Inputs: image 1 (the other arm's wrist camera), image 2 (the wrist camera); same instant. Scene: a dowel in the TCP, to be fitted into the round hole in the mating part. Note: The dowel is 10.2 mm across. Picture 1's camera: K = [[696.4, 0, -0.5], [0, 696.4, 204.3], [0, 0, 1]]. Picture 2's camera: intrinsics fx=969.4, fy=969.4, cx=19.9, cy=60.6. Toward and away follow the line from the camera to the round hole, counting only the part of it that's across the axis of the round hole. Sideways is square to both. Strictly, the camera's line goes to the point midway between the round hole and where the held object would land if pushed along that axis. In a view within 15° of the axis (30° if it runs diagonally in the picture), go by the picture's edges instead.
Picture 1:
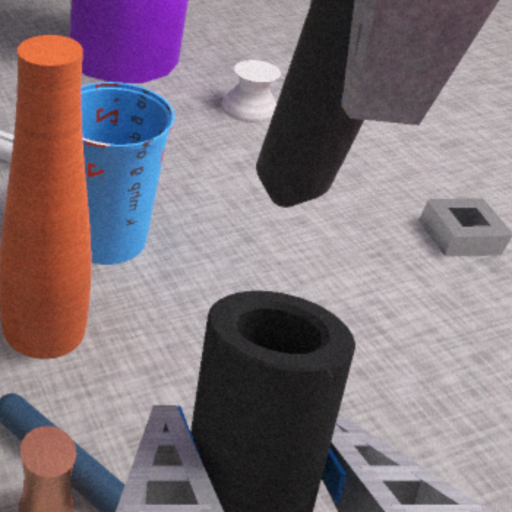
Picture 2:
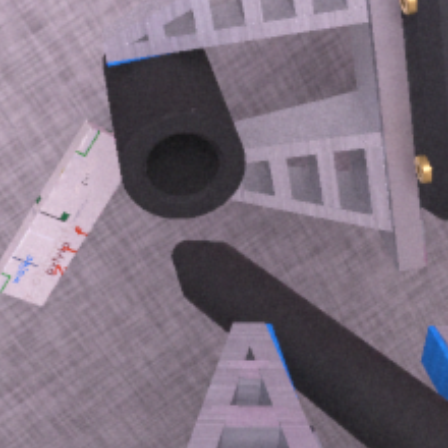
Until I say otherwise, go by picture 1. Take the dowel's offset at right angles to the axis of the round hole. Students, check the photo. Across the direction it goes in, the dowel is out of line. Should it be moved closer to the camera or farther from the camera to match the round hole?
Closer
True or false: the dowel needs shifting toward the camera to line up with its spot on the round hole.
True
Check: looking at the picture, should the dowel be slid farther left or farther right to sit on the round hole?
Farther right
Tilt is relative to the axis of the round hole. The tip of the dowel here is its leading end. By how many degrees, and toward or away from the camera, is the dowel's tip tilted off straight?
30 degrees, away from the camera.
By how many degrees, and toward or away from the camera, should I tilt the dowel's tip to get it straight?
30 degrees, toward the camera.
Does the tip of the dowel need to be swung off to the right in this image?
Yes.
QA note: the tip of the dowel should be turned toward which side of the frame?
Right
